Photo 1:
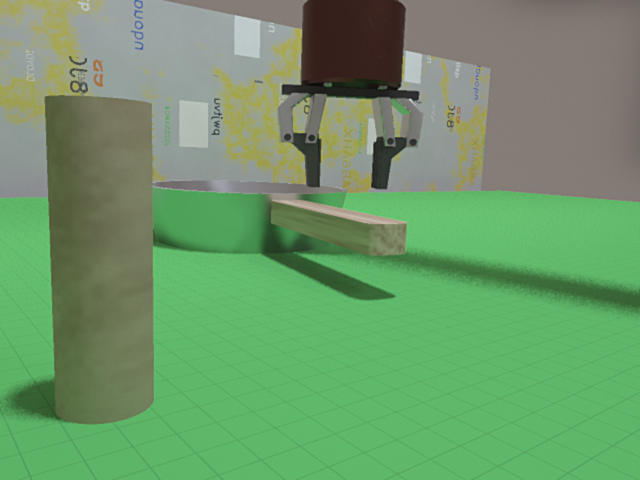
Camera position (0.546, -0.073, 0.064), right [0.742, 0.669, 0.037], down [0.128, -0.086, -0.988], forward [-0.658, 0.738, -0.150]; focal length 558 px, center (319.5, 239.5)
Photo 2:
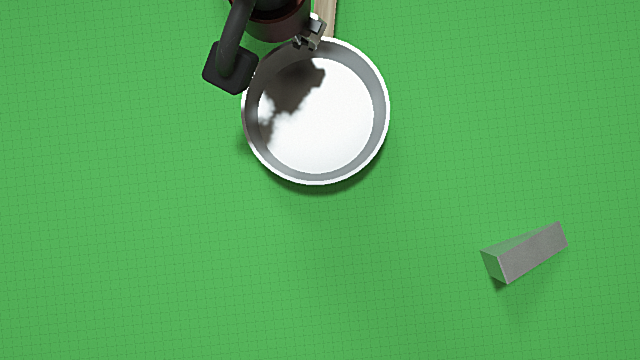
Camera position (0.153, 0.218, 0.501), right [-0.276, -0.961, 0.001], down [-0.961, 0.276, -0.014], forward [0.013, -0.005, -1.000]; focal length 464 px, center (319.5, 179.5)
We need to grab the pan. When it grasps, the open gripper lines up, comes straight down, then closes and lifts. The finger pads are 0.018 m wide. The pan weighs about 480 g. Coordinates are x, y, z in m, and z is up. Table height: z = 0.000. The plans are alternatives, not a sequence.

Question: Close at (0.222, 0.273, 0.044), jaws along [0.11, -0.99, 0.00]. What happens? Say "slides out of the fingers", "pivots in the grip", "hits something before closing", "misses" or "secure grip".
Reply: misses

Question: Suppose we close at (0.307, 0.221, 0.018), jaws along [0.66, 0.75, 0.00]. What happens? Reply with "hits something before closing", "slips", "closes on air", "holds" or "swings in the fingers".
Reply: hits something before closing
